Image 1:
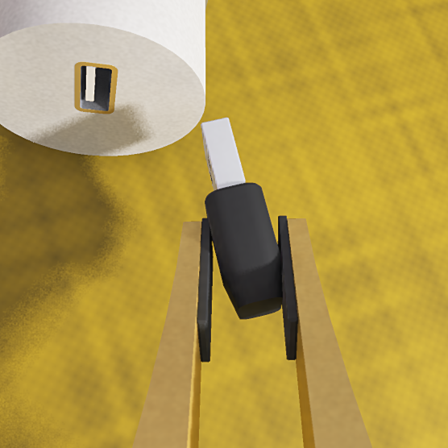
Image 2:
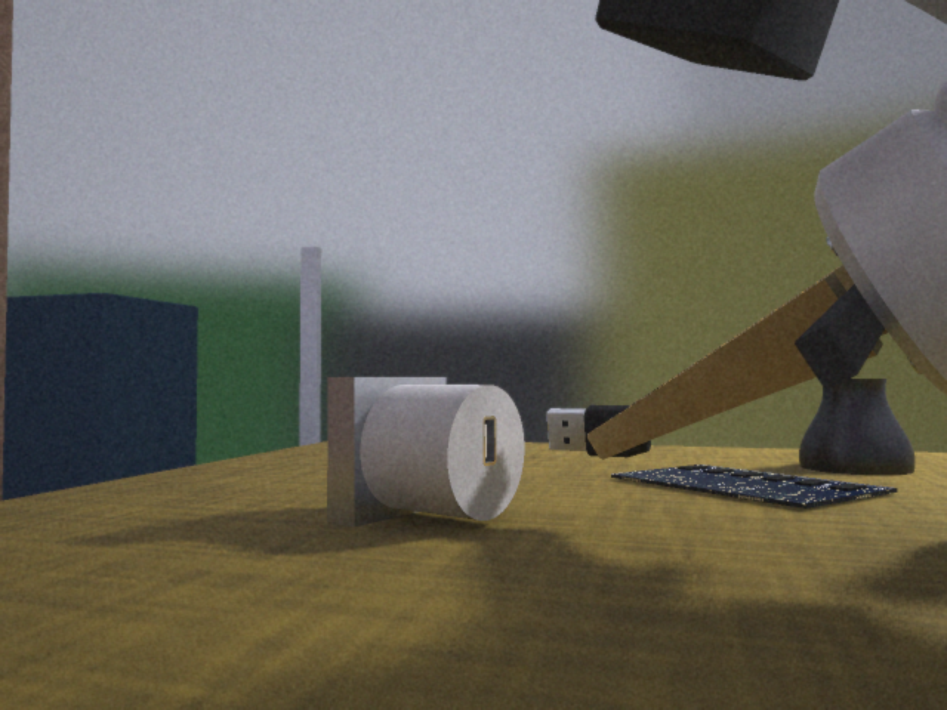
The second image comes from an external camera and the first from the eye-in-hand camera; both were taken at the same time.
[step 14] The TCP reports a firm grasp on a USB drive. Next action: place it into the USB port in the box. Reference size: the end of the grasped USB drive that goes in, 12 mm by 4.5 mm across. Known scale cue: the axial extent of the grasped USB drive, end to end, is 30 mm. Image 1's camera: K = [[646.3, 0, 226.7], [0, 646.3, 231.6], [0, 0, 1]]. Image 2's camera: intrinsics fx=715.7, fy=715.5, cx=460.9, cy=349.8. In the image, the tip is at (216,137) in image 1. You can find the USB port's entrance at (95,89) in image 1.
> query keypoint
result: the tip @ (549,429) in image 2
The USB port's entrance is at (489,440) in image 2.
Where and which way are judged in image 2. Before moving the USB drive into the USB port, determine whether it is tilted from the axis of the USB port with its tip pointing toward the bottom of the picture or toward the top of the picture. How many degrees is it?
down, 1°

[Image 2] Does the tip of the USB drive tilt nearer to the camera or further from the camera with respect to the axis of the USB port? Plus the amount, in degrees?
nearer, 13°

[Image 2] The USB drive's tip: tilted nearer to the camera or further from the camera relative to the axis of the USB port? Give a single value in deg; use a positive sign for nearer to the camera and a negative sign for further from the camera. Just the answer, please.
+13

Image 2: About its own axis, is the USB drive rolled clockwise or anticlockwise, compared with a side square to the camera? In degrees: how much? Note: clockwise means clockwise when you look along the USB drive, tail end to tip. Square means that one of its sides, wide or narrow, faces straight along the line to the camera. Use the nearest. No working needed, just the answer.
anticlockwise, 19°

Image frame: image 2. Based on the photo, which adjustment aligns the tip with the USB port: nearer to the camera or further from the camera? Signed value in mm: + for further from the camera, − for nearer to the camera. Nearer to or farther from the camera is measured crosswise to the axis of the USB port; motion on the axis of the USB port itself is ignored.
-19.7

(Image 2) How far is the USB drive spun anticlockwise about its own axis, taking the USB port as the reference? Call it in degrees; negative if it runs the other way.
+14

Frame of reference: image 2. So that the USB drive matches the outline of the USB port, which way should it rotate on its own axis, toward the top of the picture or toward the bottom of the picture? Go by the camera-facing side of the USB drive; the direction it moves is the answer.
up
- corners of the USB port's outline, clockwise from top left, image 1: (80,65), (112,68), (108,111), (80,108)
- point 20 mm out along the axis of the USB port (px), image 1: (87,197)
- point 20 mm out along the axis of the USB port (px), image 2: (549,444)
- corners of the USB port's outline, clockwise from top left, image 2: (484,419), (494,419), (494,461), (484,463)
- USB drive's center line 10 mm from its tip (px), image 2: (581,430)
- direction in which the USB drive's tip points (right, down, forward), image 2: [-0.91, 0.02, 0.41]
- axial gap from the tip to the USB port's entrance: 8.5 mm
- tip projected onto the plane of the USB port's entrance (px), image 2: (525,427)
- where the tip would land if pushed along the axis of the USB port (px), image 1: (215,93)
